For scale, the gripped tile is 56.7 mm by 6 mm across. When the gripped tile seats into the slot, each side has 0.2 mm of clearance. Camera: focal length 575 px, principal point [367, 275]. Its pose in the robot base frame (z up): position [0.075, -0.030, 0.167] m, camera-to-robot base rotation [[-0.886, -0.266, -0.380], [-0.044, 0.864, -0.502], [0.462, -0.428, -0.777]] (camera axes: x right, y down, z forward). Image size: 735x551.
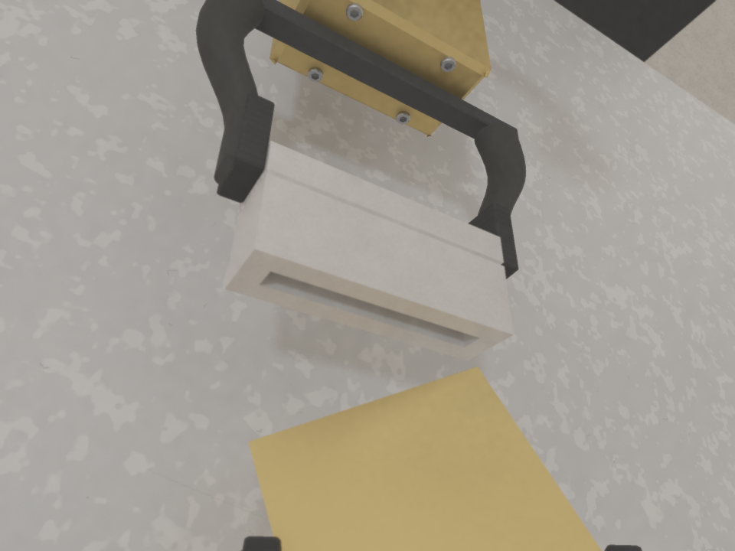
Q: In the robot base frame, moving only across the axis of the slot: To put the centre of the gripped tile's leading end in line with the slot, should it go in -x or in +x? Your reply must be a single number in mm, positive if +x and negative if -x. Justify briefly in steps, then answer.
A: Move right ≈ 1.7 mm, along [-0.88, -0.03, 0.47]
Move away from the camera ≈ -11.6 mm, along [-0.47, 0.05, -0.88]
x: 1.7 × -0.88 + -11.6 × -0.47 = 4.0 mm
So: 4.0

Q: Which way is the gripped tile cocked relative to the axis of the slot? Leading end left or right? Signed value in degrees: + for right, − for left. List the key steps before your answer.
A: Leading end at [369, 409]
30 mm back along its center line: [424, 528]
If it were straight, that would be at [367, 549]
The difference has a component of 56.3 px right
At about 4.96 px/mm, that's 56.3 / 4.96 = 11.4 mm
Its tail end leans asin(11.4 / 30) = 22° that way, so its leading end points left
So: -22

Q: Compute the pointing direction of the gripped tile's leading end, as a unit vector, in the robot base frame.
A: [0.23, -0.87, -0.43]

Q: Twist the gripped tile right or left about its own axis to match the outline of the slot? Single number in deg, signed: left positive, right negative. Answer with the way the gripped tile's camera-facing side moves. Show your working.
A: Across its leading end, its midline runs from [249, 448] to [475, 373]
Matched to the slot, that would run from [257, 408] to [457, 409]
So it's rolled about 28° left
So: -28

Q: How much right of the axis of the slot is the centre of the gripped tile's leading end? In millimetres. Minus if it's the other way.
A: -1.7

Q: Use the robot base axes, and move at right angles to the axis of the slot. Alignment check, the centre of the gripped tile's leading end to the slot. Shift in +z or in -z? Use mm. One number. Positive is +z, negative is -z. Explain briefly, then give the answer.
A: Move right ≈ 1.7 mm, along [-0.88, -0.03, 0.47]
Move away from the camera ≈ -11.6 mm, along [-0.47, 0.05, -0.88]
z: 1.7 × 0.47 + -11.6 × -0.88 = 11.0 mm
So: 11.0

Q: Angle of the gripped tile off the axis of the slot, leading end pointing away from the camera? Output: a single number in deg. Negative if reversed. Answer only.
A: 14

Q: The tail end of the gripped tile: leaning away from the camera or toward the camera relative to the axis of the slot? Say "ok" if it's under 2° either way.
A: toward

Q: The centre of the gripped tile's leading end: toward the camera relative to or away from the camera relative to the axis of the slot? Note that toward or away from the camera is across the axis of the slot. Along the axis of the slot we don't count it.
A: away

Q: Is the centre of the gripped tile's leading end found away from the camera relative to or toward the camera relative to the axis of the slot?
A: away

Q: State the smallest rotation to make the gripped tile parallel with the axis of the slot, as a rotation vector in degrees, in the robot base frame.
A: [-23, 1, -13]

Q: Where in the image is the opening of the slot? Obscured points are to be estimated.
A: [377, 313]

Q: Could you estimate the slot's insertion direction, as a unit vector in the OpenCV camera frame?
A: [0.02, -0.84, 0.55]

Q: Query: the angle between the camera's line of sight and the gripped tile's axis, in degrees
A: 58°

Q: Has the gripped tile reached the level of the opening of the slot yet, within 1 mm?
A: no

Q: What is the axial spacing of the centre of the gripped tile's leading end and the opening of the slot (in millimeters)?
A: 19.2 mm

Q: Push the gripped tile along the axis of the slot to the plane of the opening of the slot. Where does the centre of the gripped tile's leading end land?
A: [370, 335]

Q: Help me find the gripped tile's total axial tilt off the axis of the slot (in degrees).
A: 26°
